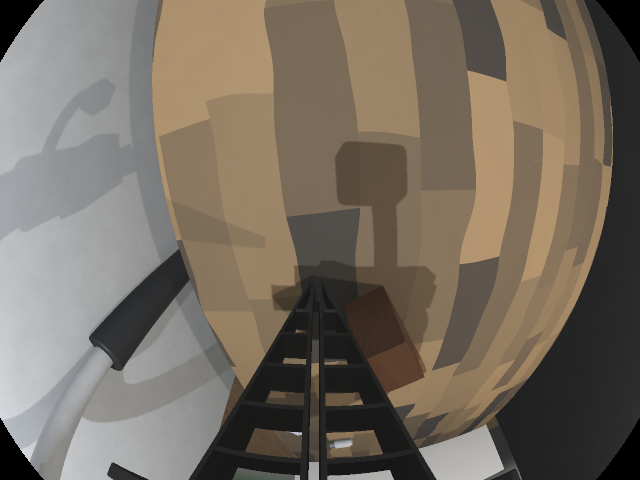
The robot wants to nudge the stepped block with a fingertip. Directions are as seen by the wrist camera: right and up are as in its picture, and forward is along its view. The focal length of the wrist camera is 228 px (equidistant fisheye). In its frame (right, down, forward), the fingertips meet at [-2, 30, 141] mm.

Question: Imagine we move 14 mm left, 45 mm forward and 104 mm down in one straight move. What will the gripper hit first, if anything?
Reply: Nothing

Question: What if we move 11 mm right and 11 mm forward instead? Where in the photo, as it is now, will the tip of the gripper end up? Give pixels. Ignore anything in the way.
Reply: [333, 284]

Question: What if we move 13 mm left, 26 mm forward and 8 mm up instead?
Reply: [299, 269]

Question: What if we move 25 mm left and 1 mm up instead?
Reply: [276, 285]

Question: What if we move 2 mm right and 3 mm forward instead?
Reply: [320, 286]

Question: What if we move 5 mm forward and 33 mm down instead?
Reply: [316, 333]

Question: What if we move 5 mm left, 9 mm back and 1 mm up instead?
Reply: [308, 289]
